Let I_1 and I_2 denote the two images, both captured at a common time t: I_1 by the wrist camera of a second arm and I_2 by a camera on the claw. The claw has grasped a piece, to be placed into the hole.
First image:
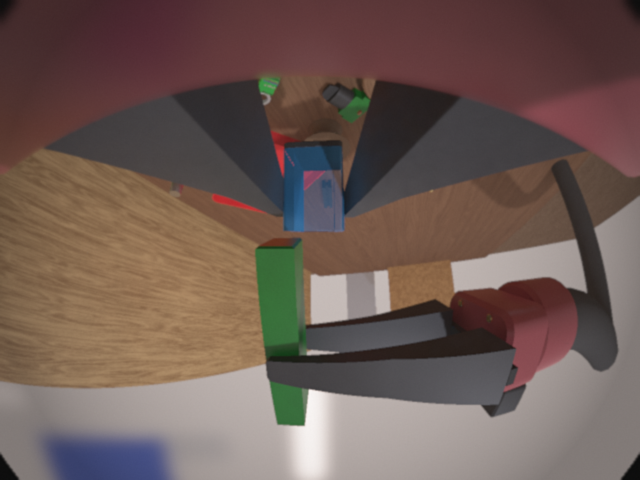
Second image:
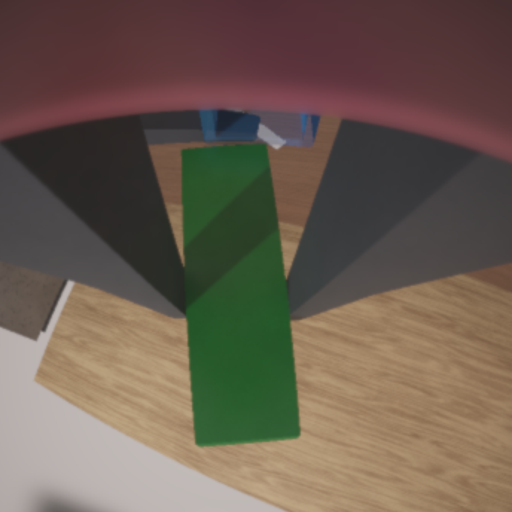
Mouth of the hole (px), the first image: [317, 231]
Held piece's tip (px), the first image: [281, 241]
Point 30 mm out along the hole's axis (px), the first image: [317, 284]
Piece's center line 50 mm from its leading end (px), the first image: [286, 330]
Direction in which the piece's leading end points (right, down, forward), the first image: [-0.02, -0.99, -0.12]
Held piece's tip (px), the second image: [224, 156]
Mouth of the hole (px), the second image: [260, 122]
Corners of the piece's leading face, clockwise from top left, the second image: [184, 148], [263, 143], [260, 165], [188, 170]
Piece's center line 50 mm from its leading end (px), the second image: [233, 263]
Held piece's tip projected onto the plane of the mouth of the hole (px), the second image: [224, 148]
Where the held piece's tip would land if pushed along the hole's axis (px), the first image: [281, 231]
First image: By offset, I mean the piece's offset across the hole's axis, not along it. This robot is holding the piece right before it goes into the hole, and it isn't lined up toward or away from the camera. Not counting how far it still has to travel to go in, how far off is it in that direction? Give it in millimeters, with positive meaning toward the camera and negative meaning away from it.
+12 mm
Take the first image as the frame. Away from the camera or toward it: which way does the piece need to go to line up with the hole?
away
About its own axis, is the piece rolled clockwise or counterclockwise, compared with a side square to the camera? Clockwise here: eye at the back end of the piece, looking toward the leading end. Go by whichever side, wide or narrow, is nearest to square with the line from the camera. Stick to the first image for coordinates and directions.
Counterclockwise
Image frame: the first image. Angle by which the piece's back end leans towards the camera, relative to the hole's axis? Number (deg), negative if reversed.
-6
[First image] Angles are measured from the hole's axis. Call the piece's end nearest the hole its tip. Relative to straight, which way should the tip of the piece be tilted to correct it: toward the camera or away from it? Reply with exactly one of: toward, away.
away
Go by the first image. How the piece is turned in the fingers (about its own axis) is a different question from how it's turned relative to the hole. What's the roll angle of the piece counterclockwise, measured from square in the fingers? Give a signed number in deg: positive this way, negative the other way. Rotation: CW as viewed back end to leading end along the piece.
0
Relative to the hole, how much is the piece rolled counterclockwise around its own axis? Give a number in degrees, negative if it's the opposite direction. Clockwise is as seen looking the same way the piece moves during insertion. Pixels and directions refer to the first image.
-2
